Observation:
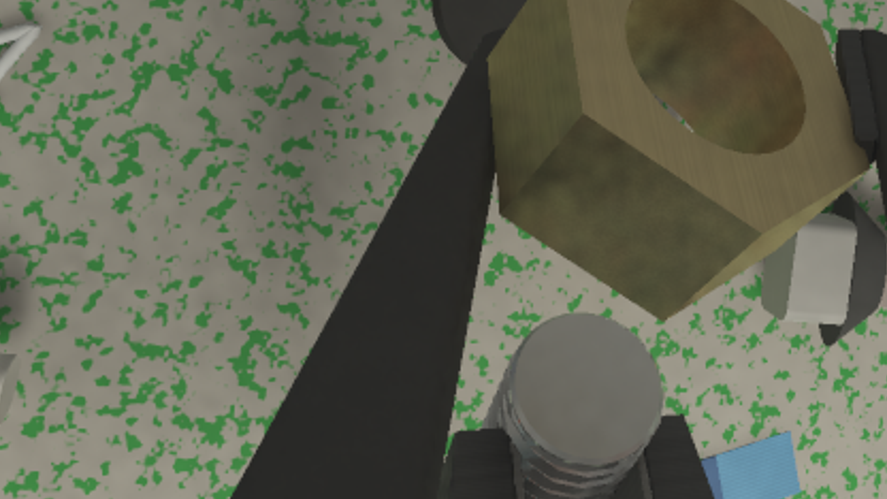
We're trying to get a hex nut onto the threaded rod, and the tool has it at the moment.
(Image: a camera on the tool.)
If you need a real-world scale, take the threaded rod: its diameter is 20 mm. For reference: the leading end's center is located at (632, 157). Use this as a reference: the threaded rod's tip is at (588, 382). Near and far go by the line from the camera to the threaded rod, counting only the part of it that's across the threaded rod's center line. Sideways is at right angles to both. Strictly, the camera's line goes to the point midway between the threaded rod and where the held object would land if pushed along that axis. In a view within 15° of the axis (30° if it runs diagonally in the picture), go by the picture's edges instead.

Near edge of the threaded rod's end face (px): (557, 448)
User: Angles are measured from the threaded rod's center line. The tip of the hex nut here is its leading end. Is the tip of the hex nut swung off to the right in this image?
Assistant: No.
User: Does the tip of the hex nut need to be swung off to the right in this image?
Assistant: Yes.
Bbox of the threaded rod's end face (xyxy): [515, 314, 659, 458]
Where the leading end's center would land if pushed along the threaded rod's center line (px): (557, 318)
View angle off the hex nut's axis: 45.9°
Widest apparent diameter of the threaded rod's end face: 150 px
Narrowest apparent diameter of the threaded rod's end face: 137 px
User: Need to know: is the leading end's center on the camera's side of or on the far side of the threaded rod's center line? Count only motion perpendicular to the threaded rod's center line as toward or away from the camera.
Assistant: Far side
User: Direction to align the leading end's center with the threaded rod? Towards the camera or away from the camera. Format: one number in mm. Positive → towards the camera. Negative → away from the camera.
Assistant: 5.6
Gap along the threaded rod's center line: 33.8 mm
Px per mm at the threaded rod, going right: 8.3
